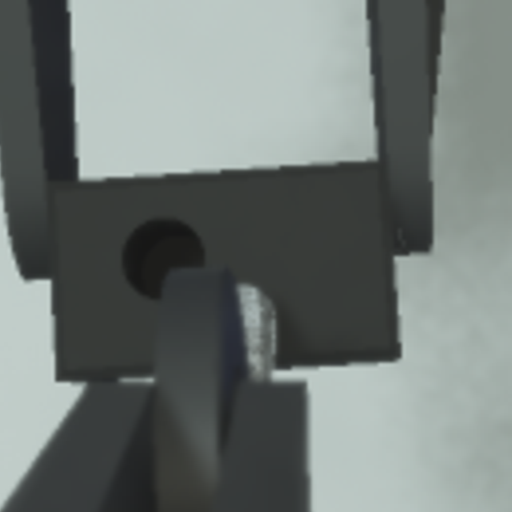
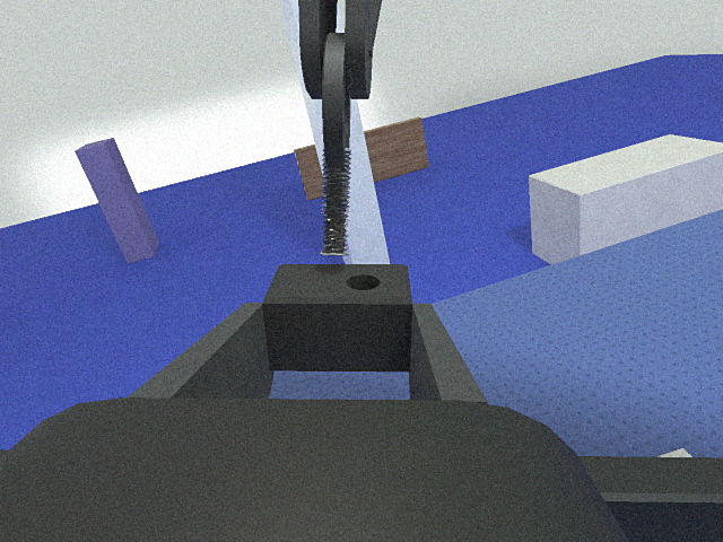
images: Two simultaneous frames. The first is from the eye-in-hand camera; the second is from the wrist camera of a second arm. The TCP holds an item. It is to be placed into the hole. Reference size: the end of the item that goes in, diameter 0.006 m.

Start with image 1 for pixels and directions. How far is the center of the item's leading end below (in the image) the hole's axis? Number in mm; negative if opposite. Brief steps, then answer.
Tip at (239, 318), hole at (163, 259)
Gap along the axis ≈ 3.4 mm
Pushed straight in, it lands at (241, 320)
Its miss has a component of 61.2 px down in the image
Scale that way ≈ 12.53 px/mm
Offset = 61.2 / 12.53 = 4.9 mm
Answer: 4.9
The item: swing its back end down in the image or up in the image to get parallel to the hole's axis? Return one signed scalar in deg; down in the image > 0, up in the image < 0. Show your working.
Tip at (239, 318)
30 mm back along its center line: (213, 485)
If it were straight, that would be at (213, 295)
The difference has a component of 190.1 px down in the image
At about 16.81 px/mm, that's 190.1 / 16.81 = 11.3 mm
Its back end leans asin(11.3 / 30) = 22° that way, so its tip points up in the image
Answer: -22
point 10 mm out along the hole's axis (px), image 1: (150, 248)
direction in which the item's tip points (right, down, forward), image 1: [0.00, -0.28, 0.96]
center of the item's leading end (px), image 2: (334, 255)
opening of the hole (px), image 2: (363, 282)
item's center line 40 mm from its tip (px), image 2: (339, 53)
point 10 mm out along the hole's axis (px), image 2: (362, 234)
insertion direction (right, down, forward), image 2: [0.01, 0.90, 0.43]
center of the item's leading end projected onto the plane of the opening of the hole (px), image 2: (335, 270)
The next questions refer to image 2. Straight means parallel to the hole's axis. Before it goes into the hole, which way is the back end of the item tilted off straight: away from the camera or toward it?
The back end is tilted 22° away from the camera.
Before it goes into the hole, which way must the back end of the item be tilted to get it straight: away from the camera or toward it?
The back end must be tilted 22° toward the camera.
